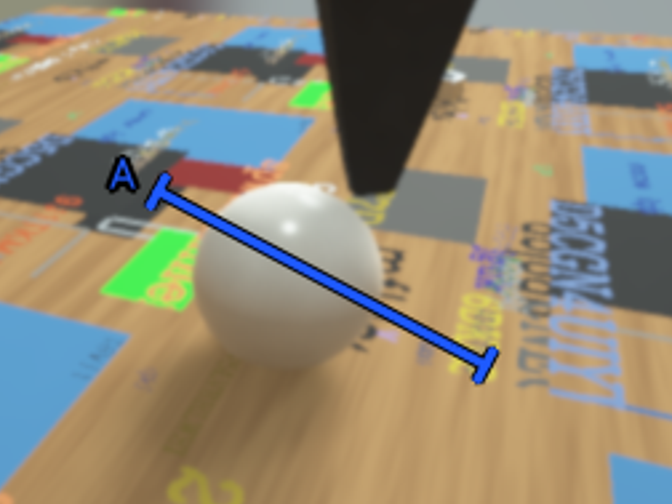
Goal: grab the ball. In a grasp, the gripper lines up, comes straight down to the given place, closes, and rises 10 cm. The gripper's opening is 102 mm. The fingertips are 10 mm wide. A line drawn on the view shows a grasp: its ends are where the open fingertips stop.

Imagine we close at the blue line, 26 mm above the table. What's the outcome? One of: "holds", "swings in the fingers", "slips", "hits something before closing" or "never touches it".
holds
